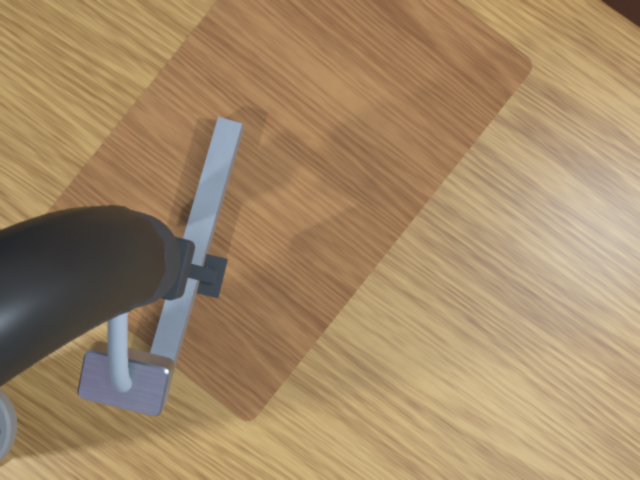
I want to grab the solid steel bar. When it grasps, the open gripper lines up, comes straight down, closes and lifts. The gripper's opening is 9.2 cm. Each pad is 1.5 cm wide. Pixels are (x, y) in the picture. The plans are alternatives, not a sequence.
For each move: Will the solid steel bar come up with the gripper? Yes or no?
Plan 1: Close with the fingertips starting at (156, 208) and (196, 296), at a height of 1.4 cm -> No
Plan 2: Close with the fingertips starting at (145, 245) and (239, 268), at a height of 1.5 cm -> Yes
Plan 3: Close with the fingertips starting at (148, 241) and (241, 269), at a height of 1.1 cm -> Yes
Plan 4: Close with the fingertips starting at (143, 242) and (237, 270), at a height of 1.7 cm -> Yes
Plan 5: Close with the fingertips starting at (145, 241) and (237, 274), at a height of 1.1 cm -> Yes
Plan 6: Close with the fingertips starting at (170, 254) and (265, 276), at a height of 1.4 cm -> Yes
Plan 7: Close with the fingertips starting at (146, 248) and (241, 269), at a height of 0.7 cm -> Yes
